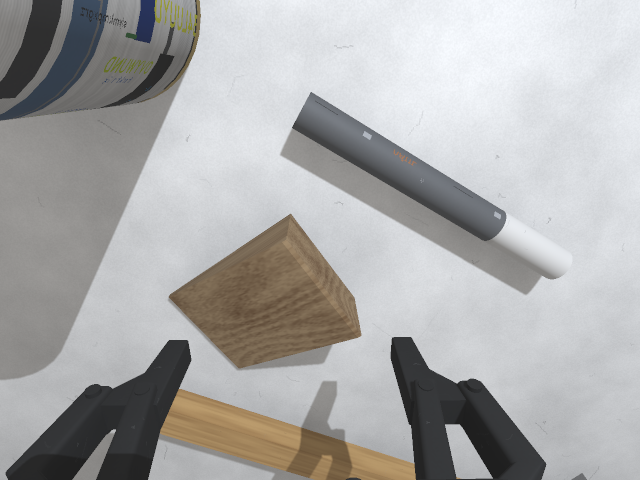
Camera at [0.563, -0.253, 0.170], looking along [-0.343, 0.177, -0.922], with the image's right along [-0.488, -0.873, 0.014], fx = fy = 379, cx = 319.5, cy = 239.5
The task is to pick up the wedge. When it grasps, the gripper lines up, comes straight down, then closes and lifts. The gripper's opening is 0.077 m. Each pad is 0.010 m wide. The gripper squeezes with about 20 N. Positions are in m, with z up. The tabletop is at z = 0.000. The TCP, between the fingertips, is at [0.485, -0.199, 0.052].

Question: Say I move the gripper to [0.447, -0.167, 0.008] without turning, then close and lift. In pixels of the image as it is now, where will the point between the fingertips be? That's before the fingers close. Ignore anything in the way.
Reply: [281, 370]

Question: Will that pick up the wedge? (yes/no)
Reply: no

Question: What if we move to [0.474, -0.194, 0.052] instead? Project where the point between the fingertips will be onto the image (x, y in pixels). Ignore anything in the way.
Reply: [296, 374]

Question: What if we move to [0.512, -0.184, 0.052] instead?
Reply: [219, 313]
